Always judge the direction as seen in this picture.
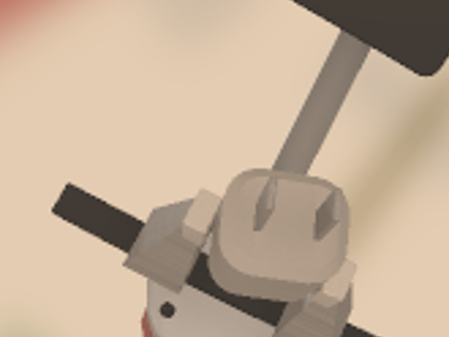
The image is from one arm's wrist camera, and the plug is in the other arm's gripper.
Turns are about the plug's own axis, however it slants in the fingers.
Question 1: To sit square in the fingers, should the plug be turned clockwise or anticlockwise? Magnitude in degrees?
Clockwise, 18°
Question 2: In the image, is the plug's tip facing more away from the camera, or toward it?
Toward
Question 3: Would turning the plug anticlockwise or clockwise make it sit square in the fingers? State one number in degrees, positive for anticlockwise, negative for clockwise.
-18
